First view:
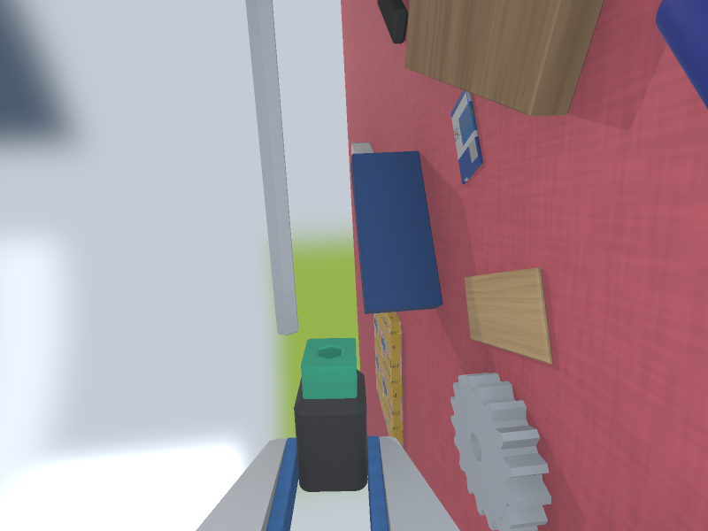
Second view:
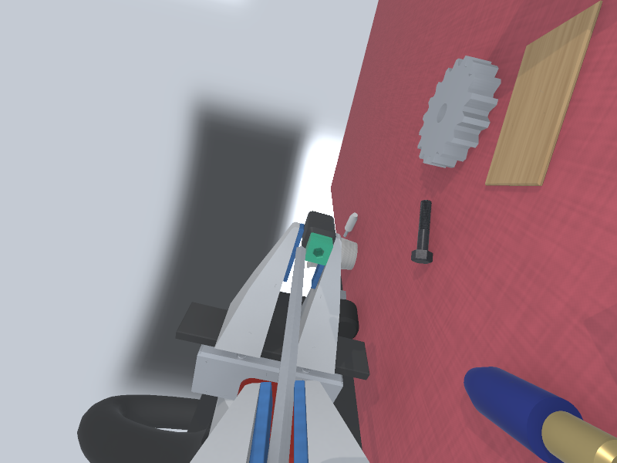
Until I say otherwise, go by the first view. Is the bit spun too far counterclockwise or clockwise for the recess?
Counterclockwise
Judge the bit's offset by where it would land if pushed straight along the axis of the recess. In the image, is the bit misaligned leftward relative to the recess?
Yes
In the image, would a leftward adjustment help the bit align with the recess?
No
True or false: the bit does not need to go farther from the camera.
True
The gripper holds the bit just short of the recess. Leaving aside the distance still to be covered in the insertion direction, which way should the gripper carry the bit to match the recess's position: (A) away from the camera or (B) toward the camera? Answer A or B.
B
